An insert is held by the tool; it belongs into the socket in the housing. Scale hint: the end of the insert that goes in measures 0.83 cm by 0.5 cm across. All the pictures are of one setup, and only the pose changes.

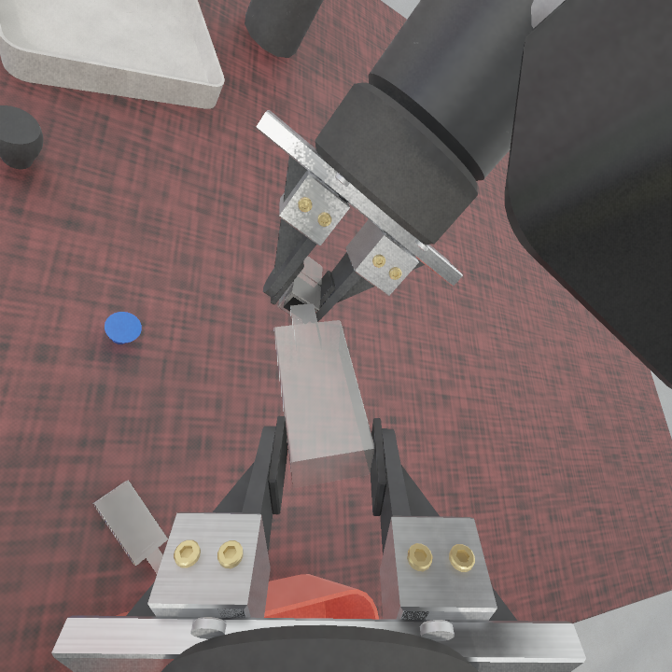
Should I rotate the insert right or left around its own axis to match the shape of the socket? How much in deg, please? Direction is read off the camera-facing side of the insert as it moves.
right, 38°
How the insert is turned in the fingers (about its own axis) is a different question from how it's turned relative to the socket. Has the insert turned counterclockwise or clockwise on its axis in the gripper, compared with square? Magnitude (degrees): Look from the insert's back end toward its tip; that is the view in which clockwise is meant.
clockwise, 1°
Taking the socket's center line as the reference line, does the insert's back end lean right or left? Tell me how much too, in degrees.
right, 13°
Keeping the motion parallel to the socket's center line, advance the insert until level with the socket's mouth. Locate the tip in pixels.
[302, 306]
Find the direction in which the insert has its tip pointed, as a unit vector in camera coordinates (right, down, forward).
[-0.20, -0.73, 0.65]

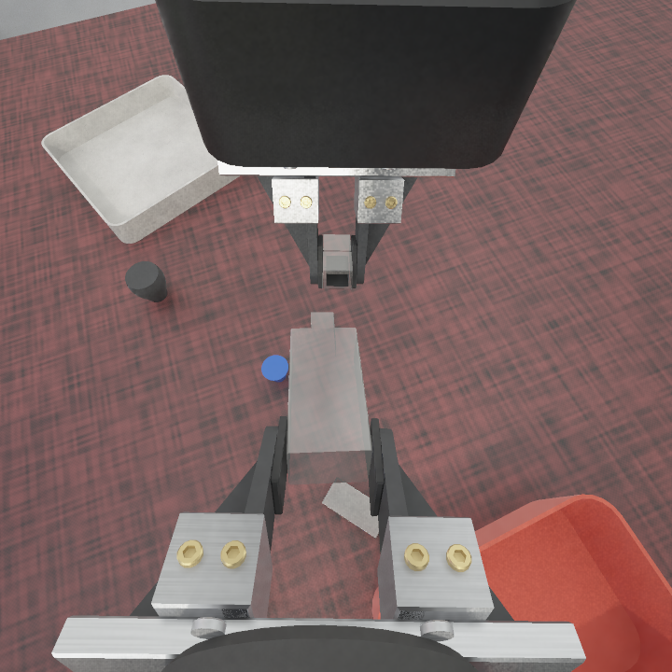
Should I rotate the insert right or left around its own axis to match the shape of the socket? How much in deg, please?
0°
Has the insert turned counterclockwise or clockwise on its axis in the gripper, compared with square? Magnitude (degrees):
0°
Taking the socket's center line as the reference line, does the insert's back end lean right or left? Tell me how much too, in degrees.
right, 2°
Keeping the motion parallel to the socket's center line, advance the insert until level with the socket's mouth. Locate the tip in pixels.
[322, 280]
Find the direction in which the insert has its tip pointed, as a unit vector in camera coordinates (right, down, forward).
[-0.07, -0.68, 0.73]
